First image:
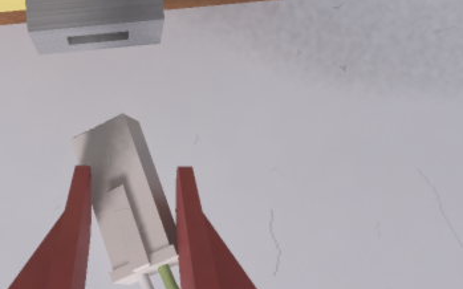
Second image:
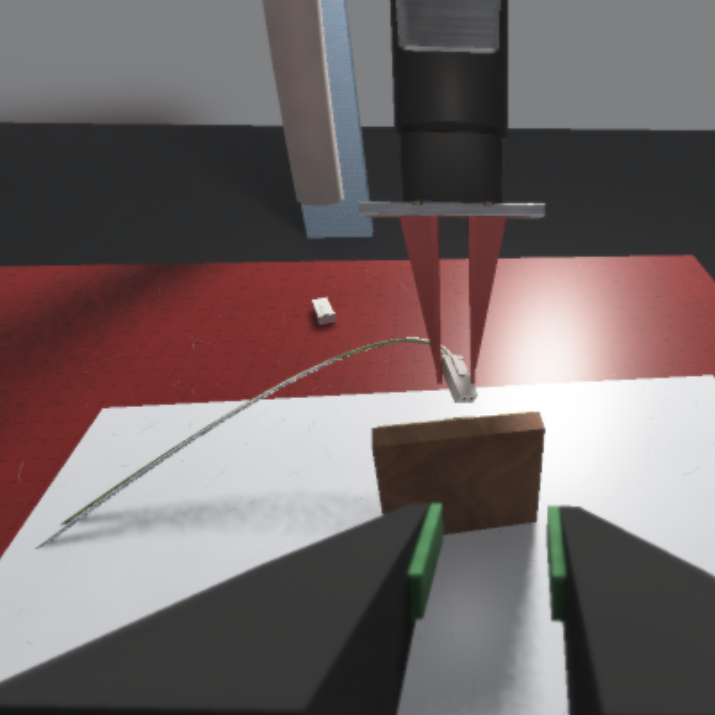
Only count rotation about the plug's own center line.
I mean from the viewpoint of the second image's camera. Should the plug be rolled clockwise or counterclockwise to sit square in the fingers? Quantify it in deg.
counterclockwise, 26 deg

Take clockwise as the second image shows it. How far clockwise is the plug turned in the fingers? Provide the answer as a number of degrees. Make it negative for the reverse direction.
26

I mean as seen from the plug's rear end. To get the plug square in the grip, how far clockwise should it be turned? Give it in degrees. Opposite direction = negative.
26
